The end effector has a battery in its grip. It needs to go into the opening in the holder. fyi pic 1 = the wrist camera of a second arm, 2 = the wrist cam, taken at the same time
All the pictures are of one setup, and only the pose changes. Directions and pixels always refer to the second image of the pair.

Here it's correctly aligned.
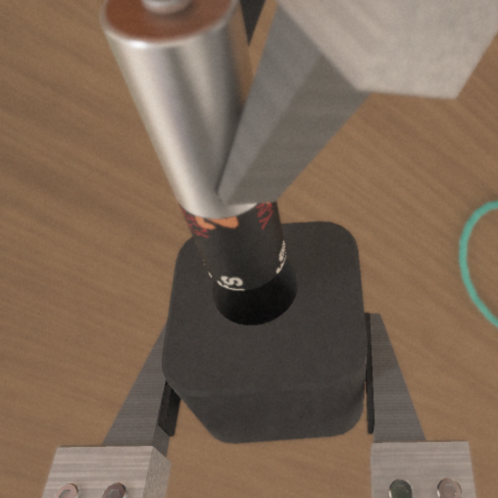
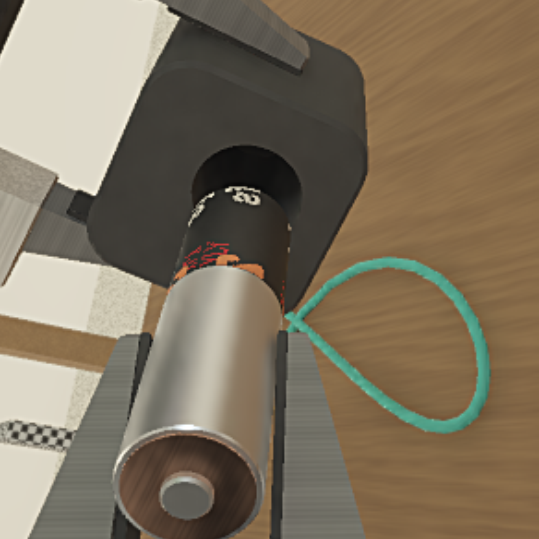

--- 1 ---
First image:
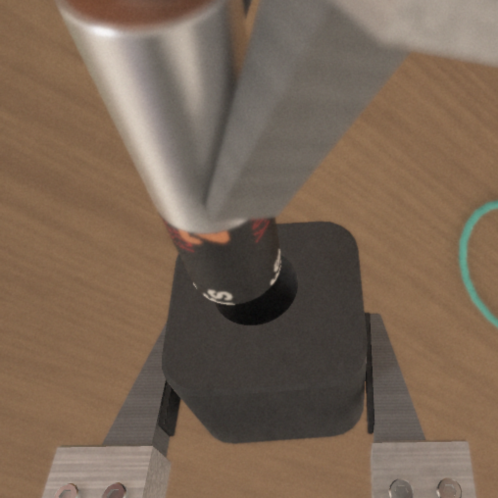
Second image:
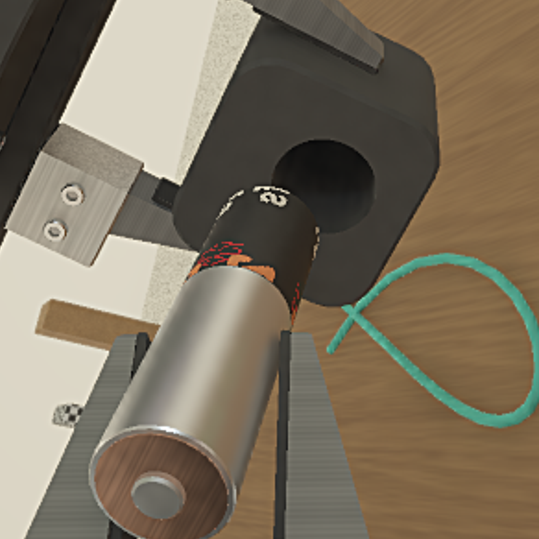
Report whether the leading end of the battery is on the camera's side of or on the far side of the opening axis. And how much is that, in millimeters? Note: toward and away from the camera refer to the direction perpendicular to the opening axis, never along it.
1.5 mm to the camera's side
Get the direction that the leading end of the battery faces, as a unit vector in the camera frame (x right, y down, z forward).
[0.14, -0.37, 0.92]
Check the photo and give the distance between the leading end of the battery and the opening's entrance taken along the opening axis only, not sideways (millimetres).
19.8

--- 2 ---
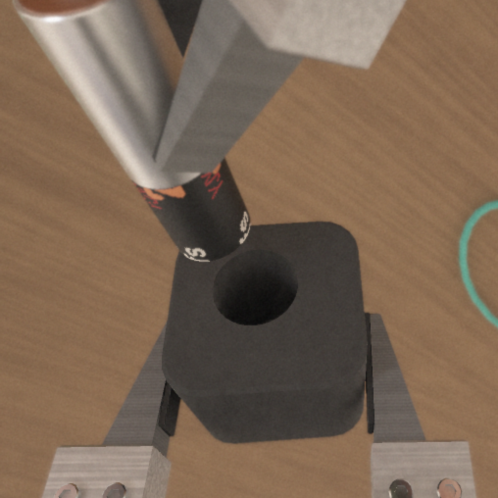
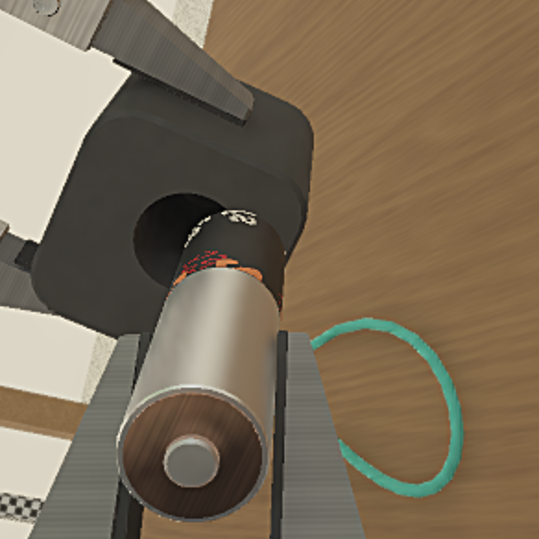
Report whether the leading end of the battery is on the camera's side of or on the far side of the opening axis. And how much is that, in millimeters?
5.4 mm to the camera's side
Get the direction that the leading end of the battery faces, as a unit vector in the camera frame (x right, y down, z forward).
[-0.02, -0.22, 0.97]
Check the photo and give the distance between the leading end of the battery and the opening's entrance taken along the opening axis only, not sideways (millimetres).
11.1
